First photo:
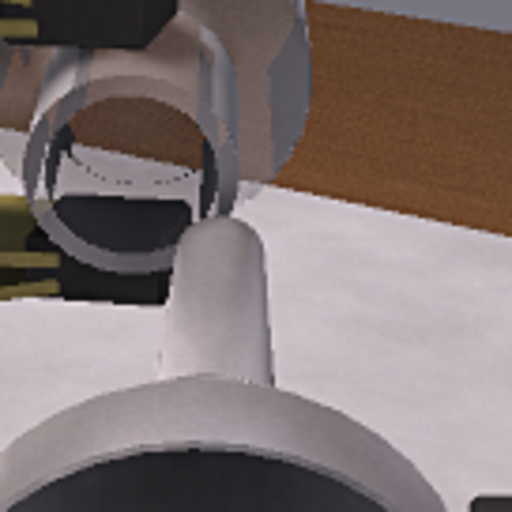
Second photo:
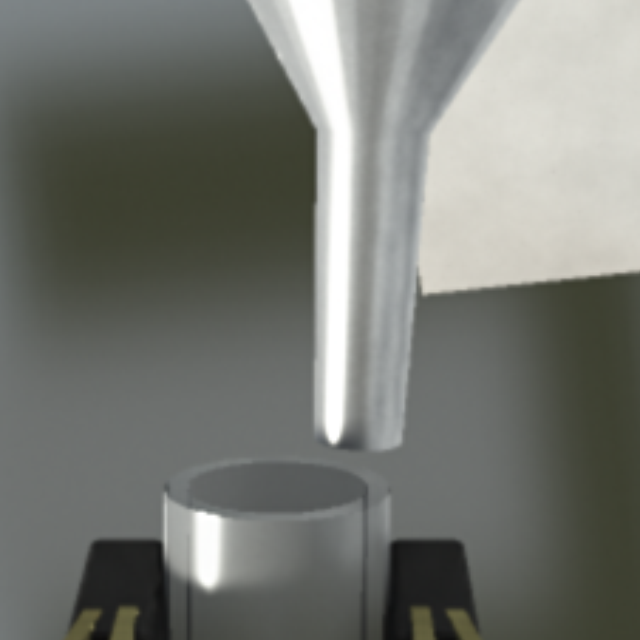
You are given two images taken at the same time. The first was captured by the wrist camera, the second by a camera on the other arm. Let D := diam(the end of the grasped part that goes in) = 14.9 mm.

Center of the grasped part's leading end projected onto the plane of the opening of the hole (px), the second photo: (357, 462)
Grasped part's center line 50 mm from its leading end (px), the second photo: (376, 67)
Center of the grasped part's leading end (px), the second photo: (357, 438)
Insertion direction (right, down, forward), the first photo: [0.00, -0.38, 0.93]
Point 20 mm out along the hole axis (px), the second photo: (278, 332)
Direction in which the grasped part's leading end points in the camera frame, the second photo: [-0.04, 0.99, 0.16]
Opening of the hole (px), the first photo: (131, 176)
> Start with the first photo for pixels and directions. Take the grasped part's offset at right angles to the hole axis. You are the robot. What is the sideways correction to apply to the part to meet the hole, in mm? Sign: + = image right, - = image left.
-12.7 mm
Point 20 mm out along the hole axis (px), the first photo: (123, 241)
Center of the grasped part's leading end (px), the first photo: (220, 254)
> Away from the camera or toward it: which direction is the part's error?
Away from the camera.
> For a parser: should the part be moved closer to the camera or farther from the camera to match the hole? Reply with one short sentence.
It should be moved closer to the camera.
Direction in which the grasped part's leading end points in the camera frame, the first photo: [0.01, -0.41, 0.91]
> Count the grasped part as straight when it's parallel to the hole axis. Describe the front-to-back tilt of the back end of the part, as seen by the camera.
Leaning away from the camera
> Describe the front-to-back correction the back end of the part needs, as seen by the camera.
Leaning toward the camera
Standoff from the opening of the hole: 3.4 mm
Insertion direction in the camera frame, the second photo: [-0.01, 0.99, 0.14]
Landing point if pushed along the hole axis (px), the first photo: (220, 244)
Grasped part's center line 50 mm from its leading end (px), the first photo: (210, 471)
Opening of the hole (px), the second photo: (277, 486)
